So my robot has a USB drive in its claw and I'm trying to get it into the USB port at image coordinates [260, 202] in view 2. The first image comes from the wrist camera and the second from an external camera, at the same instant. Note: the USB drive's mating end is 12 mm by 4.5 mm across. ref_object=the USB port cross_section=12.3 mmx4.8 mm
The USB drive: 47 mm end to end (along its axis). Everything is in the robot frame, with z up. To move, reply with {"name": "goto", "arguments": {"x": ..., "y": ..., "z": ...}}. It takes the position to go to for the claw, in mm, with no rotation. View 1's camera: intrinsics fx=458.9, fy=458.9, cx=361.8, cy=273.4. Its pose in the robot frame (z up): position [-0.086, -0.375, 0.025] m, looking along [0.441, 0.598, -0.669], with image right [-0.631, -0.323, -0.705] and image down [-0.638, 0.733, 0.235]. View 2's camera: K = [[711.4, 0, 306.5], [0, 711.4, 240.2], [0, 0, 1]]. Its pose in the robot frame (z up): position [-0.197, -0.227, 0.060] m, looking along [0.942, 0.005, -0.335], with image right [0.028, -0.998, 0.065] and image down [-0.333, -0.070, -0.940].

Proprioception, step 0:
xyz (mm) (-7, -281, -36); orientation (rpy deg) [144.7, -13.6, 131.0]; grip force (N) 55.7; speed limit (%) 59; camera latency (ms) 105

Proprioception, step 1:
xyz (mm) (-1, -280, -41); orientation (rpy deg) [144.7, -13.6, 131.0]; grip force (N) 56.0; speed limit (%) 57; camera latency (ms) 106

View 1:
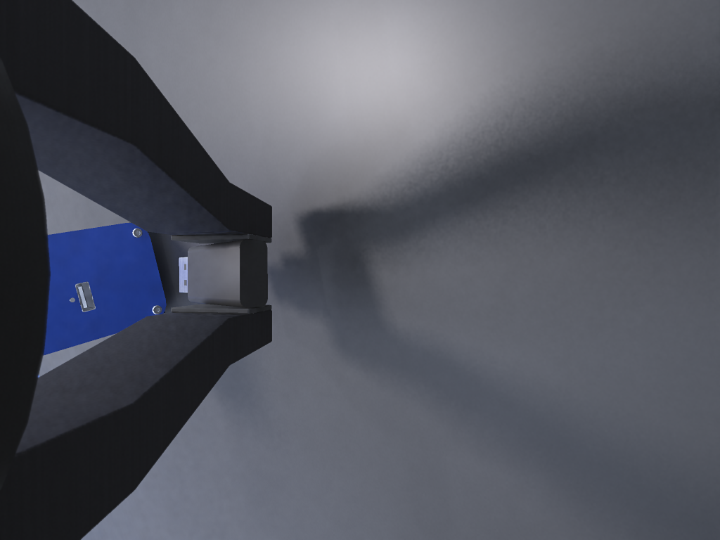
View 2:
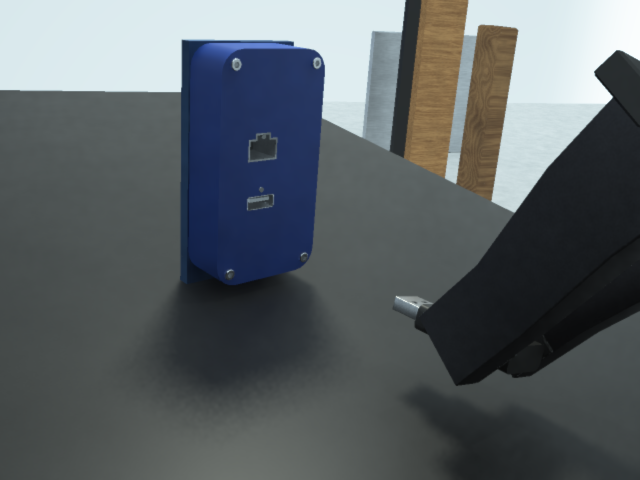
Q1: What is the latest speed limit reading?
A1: 57%
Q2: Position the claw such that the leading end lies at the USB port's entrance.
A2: {"name": "goto", "arguments": {"x": 52, "y": -226, "z": -25}}
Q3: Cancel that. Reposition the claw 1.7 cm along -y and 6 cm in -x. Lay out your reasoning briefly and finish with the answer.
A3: Now at (-1, -280, -41)
Move by (-60, -17, 0)
x: -1 - 60 = -61
y: -280 - 17 = -297
z: -41 + 0 = -41
=> {"name": "goto", "arguments": {"x": -61, "y": -297, "z": -41}}
